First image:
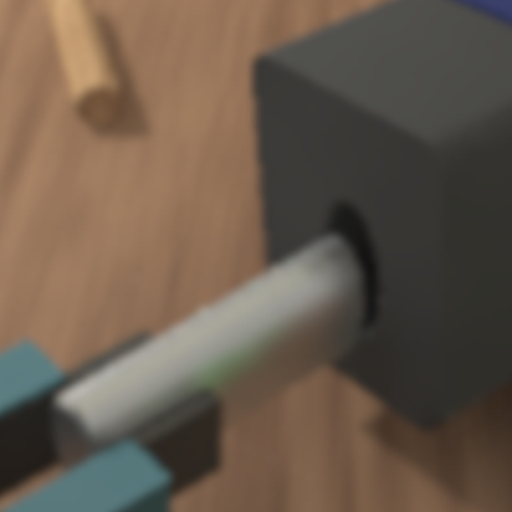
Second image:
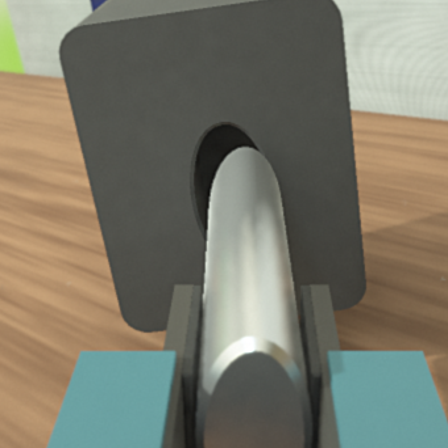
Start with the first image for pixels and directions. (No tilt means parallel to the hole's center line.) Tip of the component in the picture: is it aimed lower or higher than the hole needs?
higher
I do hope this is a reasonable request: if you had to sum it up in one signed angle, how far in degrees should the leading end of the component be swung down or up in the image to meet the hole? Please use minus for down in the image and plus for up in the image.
-3°
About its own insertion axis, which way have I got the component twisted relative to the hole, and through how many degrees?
Clockwise, through 8 degrees.
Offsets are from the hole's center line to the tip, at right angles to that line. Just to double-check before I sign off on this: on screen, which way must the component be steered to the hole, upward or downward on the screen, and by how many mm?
Upward, 3.3 mm
